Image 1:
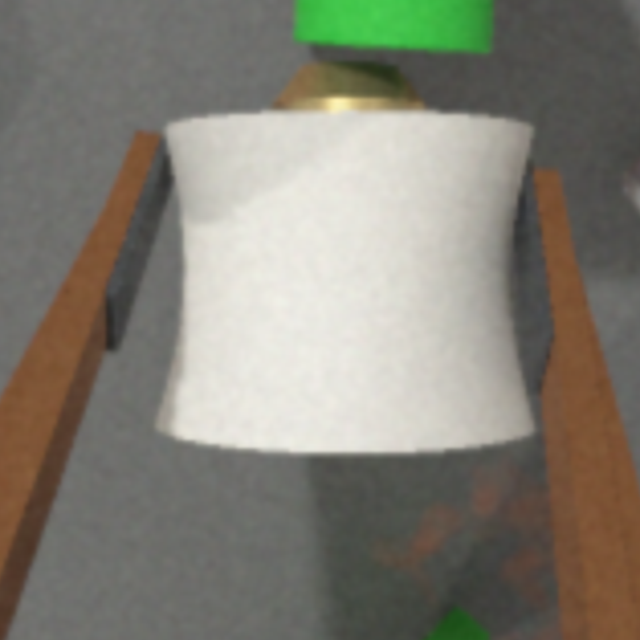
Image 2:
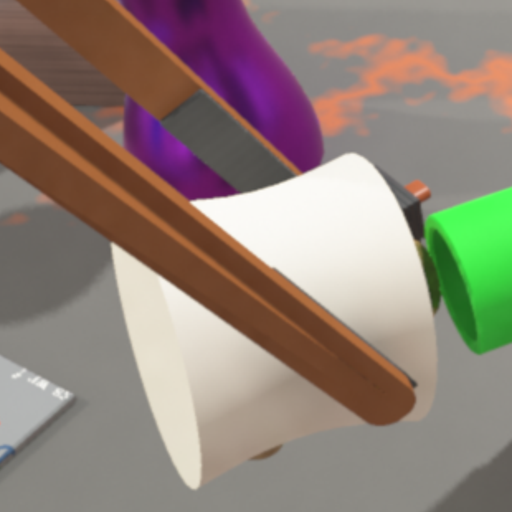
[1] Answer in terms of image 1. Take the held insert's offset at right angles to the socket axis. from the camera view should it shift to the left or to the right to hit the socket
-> to the right

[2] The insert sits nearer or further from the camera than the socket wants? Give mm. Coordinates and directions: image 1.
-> Further, 1.2 mm.

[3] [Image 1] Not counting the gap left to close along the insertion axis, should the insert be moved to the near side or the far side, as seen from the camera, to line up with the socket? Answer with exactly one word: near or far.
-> near

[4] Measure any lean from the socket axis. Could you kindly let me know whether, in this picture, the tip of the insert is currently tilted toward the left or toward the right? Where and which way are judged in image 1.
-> The tip is tilted toward the left.

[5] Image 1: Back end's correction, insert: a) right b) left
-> b

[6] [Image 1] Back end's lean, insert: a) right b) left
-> a

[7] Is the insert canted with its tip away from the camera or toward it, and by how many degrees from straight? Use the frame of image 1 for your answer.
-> Tip away from the camera, 10.4°

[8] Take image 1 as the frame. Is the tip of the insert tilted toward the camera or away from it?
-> away

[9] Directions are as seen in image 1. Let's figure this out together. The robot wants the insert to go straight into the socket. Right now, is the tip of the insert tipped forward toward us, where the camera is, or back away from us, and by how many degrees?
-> Back away from us, 10.4 degrees.
